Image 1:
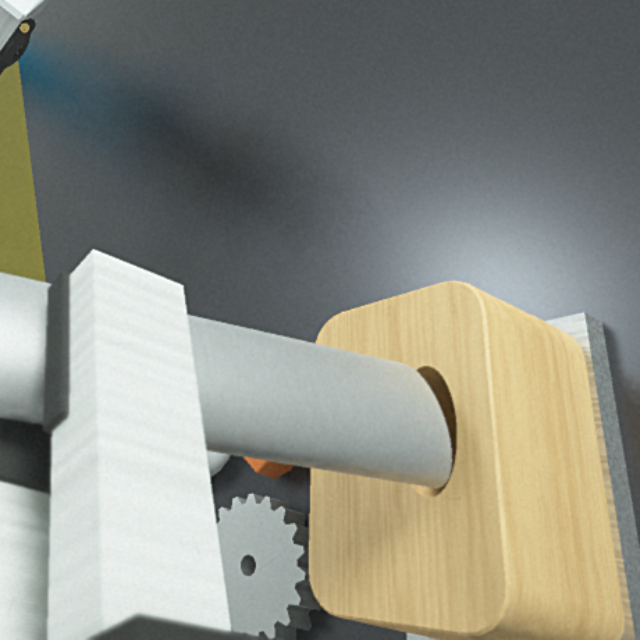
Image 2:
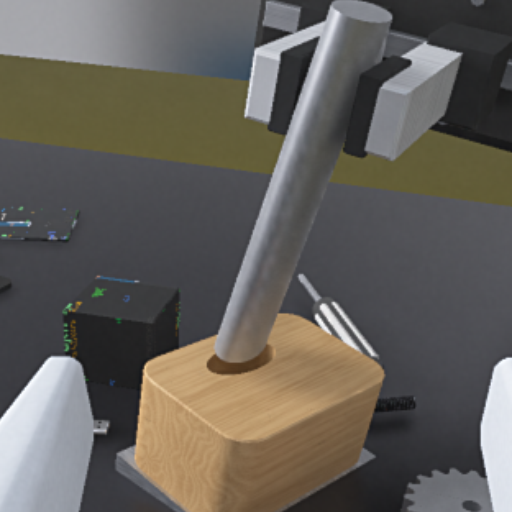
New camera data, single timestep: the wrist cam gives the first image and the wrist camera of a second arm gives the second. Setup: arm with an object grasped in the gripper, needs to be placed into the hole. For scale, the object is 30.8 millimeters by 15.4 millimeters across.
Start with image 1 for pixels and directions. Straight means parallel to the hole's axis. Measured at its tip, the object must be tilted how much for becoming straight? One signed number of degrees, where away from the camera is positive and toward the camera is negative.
+4°
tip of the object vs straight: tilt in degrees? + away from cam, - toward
-4°
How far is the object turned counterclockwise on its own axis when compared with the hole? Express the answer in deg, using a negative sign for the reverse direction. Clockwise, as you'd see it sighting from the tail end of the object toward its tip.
20
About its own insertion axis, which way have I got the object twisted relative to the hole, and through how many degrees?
Counterclockwise, through 20 degrees.
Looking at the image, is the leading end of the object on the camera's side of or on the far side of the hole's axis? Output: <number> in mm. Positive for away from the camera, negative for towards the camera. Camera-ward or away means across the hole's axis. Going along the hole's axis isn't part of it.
-1.4
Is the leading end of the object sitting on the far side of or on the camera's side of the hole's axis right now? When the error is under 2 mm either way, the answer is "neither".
neither
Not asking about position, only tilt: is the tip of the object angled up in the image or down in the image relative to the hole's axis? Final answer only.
Up
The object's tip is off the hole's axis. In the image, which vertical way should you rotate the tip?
Down
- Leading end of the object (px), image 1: (415, 422)
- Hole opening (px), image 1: (426, 429)
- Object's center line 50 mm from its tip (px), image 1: (229, 385)
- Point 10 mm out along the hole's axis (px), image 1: (396, 418)
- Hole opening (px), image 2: (241, 358)
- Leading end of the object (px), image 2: (241, 342)
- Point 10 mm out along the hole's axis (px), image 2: (246, 333)
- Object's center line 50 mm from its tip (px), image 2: (288, 212)
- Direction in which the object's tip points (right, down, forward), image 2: [-0.28, 0.75, 0.60]
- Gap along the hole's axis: 5.6 mm
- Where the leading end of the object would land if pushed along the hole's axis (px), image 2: (238, 356)
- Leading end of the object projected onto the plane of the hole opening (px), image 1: (432, 428)
